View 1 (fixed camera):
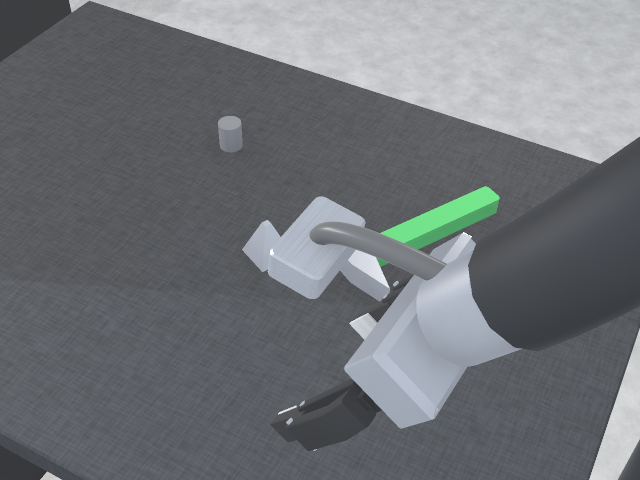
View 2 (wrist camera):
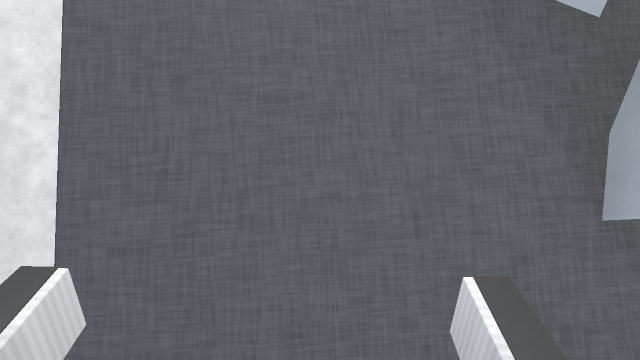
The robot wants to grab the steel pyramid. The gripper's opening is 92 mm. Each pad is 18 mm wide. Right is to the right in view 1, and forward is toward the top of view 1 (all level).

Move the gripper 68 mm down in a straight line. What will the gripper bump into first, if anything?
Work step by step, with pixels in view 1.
Path of the gripper's tip: (324, 374) to (322, 426)
Height above the table: 97 mm to 28 mm
Nothing is in the way.
Answer: Nothing
